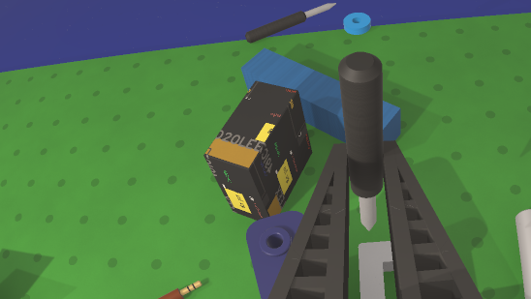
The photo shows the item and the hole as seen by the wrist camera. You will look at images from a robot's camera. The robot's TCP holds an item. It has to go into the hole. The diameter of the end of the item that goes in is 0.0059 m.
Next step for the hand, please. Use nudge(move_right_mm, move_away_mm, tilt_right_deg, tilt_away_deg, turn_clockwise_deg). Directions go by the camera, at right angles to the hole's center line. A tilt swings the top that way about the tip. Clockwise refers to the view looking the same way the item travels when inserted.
nudge(-37.6, 12.0, -1, 2, 0)
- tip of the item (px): (369, 229)
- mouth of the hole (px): (274, 240)
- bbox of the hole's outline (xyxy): [266, 233, 282, 247]
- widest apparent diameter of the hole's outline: 16 px
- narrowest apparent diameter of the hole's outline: 14 px
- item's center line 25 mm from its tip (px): (367, 198)
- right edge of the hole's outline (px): (282, 238)
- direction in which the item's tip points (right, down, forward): [0.06, 0.70, 0.71]
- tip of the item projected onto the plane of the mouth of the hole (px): (370, 240)
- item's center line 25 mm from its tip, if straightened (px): (365, 196)
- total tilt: 2 degrees
